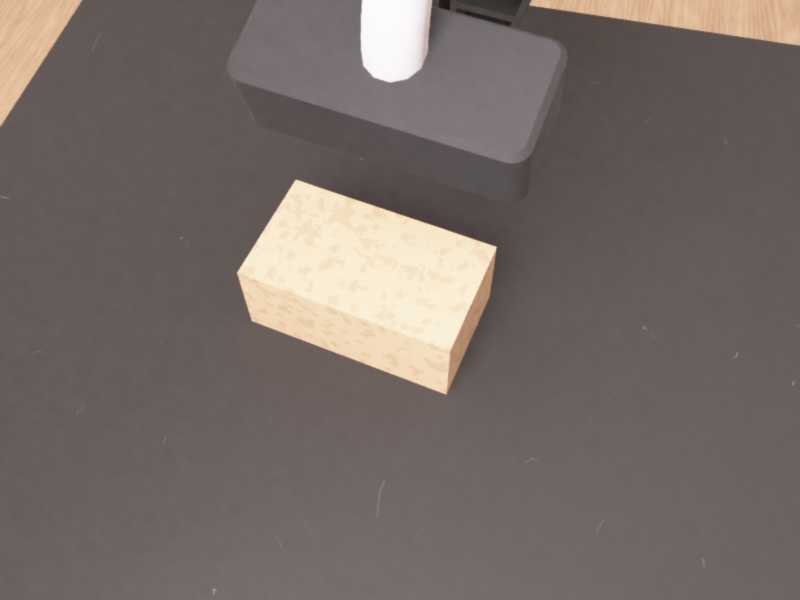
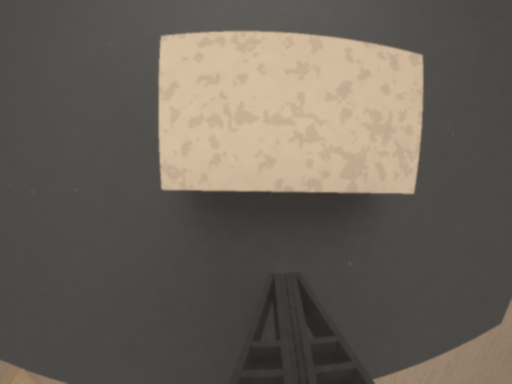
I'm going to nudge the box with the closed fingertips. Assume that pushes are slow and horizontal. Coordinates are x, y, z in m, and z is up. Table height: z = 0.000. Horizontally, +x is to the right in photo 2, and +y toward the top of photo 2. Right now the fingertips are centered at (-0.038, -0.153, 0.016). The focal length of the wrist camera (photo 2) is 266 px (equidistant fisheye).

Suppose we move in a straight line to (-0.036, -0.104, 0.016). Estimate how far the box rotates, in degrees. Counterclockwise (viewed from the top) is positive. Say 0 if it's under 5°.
0

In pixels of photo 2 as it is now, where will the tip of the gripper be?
(295, 139)

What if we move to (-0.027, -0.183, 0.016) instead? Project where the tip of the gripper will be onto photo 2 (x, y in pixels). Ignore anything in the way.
(306, 341)
